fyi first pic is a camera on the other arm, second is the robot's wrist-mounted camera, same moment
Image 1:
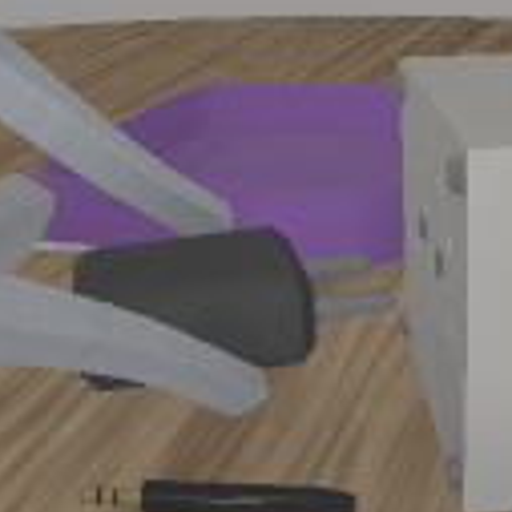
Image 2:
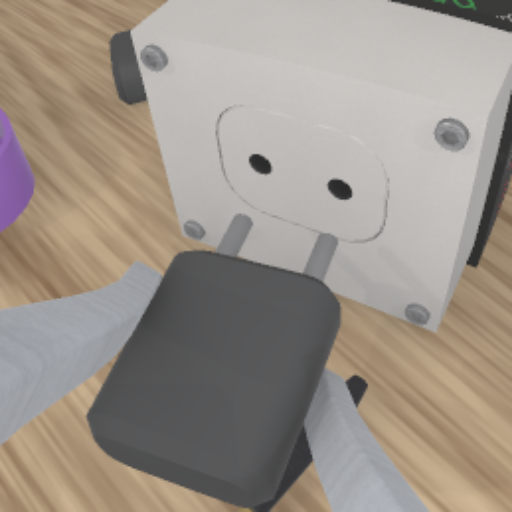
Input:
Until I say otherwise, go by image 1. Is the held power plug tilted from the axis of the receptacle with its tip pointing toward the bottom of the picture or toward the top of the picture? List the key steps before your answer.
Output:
Tip at (379, 279)
30 mm back along its center line: (222, 300)
If it were straight, that would be at (221, 291)
The difference has a component of 8.6 px toward the bottom of the picture
At about 5.33 px/mm, that's 8.6 / 5.33 = 1.6 mm
Its rear end leans asin(1.6 / 30) = 3° that way, so its tip points toward the top of the picture
=> up
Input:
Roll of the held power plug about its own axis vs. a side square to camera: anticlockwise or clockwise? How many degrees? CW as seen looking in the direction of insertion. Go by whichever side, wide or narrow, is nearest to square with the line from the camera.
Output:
clockwise, 23°
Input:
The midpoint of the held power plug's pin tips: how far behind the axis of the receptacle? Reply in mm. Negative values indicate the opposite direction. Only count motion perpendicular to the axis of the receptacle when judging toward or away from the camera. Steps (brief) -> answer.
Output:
Image 1: tip at (379, 279), receptacle at (430, 245)
Image 2: tip at (285, 228), receptacle at (299, 176)
Let g be the gap along the axis, d the offset away from image 1's camera, and s the offset downward in image 1
s ≈ 5.9 mm
In image 1 it looks 10.2 mm out along the axis: 0.99 g + 0.15 d = 10.2
In image 2 it looks 4.1 mm across the axis (right is positive): -0.66 d + 0.75 s = 4.1
Solving: g = 10.2 mm, d = 0.5 mm
=> 0.5
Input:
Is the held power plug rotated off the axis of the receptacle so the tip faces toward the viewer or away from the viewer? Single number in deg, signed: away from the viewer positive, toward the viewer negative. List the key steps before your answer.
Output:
If it were straight, the held power plug would be seen about 84° from end-on
It's seen about 77° from end-on
Its rear end leans 84 - 77 = 7° toward the viewer, so its tip points away from the viewer
=> 7
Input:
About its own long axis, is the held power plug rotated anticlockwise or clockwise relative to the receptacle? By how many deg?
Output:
anticlockwise, 1°
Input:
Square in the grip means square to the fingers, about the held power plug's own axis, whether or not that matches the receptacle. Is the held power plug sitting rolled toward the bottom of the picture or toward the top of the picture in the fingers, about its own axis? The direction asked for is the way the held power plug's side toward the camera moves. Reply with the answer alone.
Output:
up
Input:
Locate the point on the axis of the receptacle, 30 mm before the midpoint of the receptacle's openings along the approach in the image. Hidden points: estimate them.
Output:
(273, 256)
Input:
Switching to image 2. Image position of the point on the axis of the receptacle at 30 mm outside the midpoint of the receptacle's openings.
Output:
(228, 275)
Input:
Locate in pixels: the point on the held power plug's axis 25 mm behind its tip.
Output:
(241, 322)
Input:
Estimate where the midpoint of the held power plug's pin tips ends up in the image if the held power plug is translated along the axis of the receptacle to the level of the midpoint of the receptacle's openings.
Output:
(307, 197)
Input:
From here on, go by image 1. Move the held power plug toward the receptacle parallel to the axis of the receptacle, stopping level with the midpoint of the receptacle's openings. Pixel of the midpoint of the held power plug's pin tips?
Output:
(432, 276)
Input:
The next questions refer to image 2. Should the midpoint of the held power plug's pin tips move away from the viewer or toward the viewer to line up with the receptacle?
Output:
toward
